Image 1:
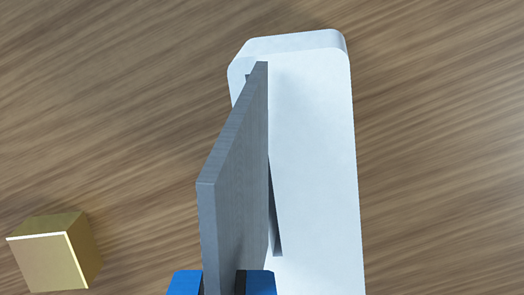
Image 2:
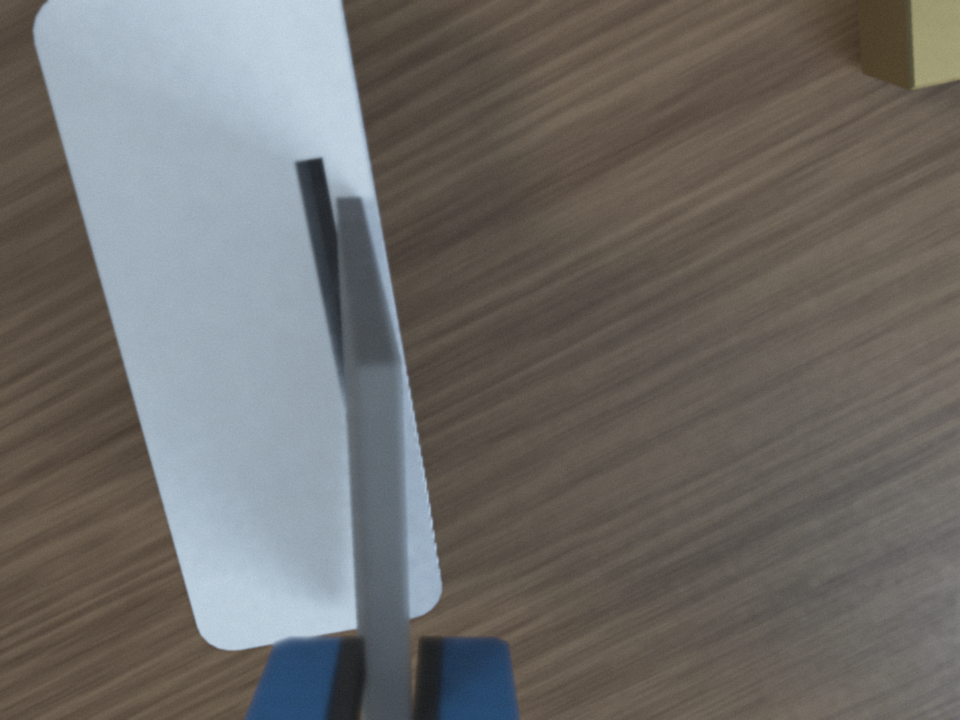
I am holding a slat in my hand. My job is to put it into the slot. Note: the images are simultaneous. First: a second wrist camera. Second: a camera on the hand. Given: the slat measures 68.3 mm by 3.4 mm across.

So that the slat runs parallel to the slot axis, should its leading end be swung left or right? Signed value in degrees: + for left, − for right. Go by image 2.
-1
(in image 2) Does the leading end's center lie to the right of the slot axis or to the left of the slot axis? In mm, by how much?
0.5 mm right
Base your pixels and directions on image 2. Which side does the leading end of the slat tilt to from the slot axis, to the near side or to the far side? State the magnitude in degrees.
4° to the far side
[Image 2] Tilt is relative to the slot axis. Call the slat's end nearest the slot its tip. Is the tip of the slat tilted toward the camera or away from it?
away
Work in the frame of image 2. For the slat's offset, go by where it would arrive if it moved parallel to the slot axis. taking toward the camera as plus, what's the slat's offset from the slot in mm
-5.2 mm
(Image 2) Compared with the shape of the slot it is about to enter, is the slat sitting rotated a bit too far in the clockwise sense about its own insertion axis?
Yes
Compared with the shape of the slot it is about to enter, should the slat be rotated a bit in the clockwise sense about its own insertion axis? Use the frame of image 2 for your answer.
No
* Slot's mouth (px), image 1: (265, 172)
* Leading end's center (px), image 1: (263, 161)
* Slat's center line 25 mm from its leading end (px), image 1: (251, 202)
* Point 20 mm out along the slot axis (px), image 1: (258, 201)
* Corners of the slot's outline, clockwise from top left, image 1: (244, 74), (256, 73), (282, 256), (272, 256)
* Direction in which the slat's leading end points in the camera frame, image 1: [0.14, -0.46, 0.88]
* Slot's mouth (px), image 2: (354, 392)
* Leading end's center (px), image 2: (359, 432)
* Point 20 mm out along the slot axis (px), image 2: (356, 454)
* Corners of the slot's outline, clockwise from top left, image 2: (294, 161), (322, 156), (405, 589), (381, 593)
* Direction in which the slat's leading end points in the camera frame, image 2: [-0.14, -0.31, 0.94]
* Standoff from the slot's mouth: 2.4 mm
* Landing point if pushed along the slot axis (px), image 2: (358, 425)
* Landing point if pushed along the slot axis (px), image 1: (264, 158)
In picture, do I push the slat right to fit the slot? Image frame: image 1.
Yes
